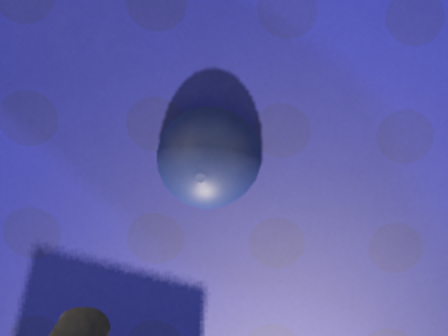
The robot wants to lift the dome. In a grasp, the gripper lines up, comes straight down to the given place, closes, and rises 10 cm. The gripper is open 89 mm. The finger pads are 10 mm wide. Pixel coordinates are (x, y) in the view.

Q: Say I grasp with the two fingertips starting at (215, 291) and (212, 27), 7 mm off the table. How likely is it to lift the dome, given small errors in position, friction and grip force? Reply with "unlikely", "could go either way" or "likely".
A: could go either way
